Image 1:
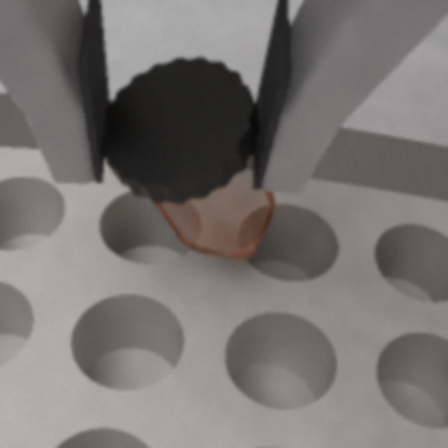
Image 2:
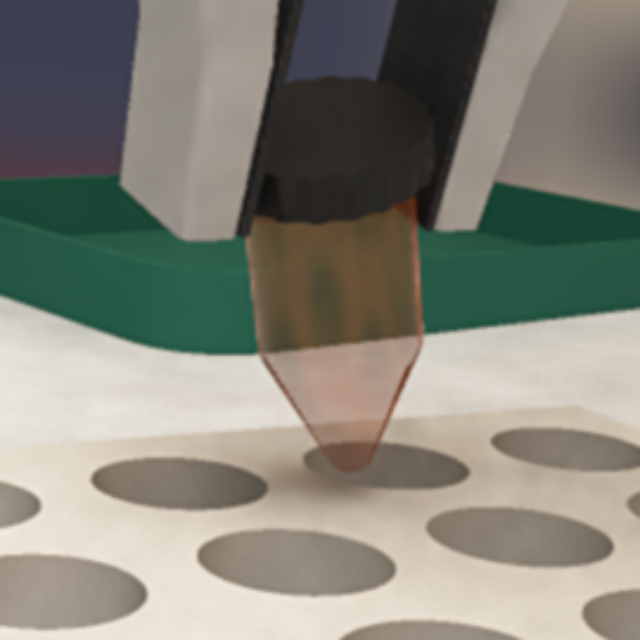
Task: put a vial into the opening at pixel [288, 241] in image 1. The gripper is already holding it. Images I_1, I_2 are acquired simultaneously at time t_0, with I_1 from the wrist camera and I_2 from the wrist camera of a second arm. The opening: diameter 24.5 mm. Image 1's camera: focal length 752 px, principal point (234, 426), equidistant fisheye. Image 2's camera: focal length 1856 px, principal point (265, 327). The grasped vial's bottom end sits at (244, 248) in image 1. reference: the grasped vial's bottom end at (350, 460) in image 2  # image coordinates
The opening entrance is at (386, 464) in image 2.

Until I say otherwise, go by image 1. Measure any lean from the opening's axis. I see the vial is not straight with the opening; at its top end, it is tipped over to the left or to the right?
It is tipped to the left.
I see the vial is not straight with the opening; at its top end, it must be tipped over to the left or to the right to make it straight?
It must be tipped to the right.
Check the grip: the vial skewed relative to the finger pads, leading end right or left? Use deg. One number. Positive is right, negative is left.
19
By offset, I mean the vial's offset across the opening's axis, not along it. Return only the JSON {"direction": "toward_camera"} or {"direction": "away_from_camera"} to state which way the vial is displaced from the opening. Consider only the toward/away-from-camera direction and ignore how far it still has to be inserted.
{"direction": "toward_camera"}
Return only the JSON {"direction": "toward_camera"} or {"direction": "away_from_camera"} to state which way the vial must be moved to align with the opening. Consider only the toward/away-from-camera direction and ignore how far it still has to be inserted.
{"direction": "away_from_camera"}
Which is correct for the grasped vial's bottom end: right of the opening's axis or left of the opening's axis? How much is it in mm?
Left, 9.8 mm
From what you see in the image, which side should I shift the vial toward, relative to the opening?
The right
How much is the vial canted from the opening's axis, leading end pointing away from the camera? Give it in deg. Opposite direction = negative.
16
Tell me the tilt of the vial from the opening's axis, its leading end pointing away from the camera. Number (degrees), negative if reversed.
16
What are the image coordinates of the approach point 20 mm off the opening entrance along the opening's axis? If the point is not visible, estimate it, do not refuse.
(302, 183)
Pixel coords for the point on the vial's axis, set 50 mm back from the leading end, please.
(177, 125)
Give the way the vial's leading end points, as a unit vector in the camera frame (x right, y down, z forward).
[0.24, 0.22, 0.95]
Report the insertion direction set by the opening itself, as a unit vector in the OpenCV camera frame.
[-0.09, 0.43, 0.90]
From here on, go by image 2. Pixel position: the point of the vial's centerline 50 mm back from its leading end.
(323, 142)
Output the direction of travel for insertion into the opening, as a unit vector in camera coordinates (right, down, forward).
[-0.07, 0.98, 0.21]
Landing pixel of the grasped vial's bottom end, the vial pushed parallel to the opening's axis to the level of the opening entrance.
(348, 484)
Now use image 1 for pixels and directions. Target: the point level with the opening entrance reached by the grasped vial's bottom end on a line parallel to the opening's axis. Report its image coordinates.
(242, 258)
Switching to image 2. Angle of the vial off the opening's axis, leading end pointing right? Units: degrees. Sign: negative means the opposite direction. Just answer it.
7
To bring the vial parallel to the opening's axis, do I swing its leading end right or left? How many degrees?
Left, 7 degrees
